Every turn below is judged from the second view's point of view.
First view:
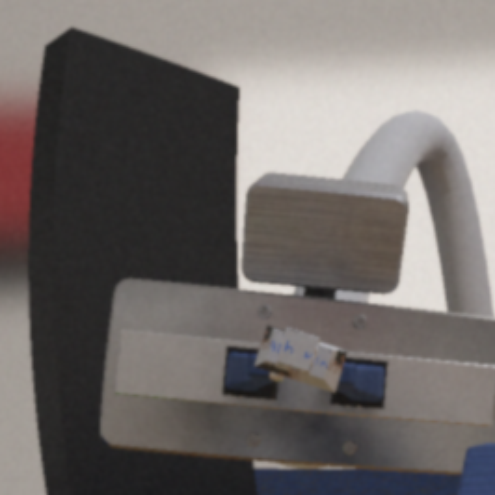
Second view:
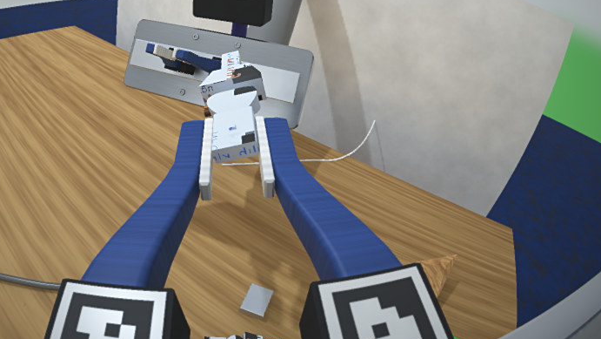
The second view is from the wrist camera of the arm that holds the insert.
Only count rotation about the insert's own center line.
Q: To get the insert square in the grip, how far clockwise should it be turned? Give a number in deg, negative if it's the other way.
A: 12
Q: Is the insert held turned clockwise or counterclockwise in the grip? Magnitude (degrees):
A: counterclockwise, 12°
